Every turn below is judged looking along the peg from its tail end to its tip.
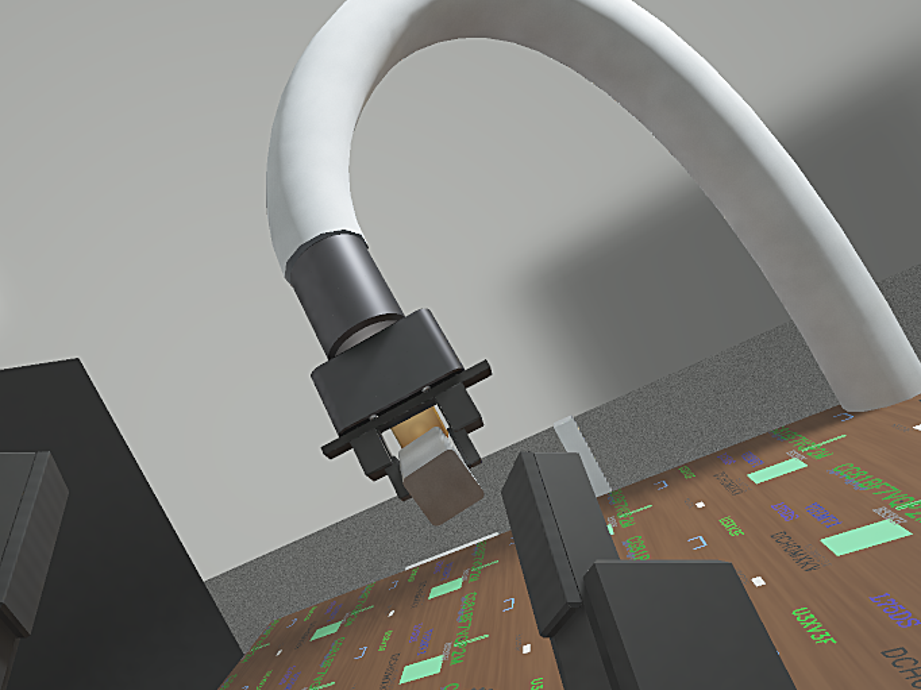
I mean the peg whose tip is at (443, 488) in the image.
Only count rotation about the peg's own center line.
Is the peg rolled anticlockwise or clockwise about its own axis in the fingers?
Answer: clockwise
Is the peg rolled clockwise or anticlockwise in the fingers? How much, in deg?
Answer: clockwise, 7.0°
